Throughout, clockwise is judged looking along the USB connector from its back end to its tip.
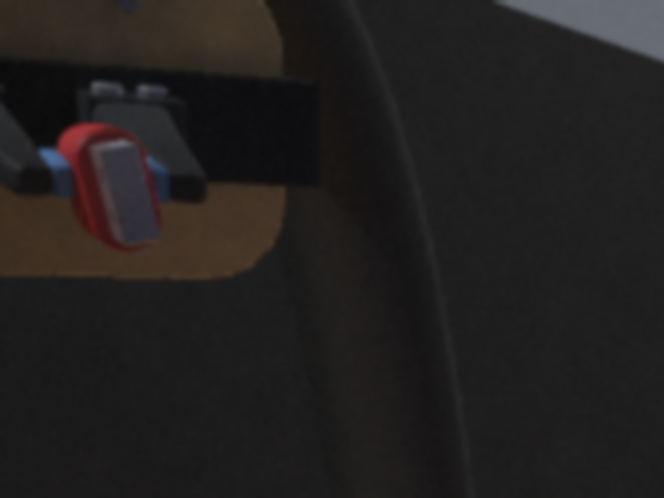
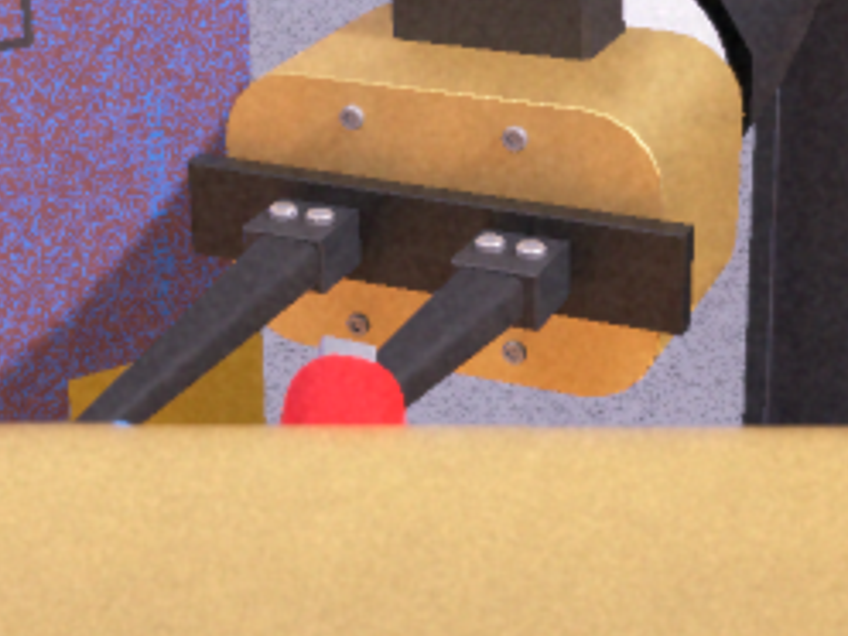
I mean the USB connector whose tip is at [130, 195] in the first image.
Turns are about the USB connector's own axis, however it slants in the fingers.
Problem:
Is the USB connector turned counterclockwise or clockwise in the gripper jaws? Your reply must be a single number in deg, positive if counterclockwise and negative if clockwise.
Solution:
-12
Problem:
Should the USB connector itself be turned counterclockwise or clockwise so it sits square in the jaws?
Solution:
Counterclockwise
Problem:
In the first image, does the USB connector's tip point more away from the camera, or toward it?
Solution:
Toward
